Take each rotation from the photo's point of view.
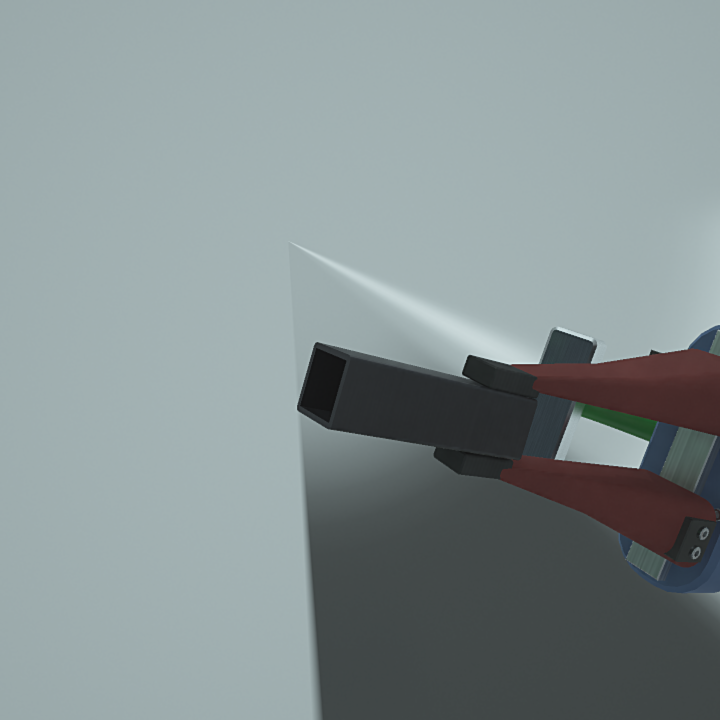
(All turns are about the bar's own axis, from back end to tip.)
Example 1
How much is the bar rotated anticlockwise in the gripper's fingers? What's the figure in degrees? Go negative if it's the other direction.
5
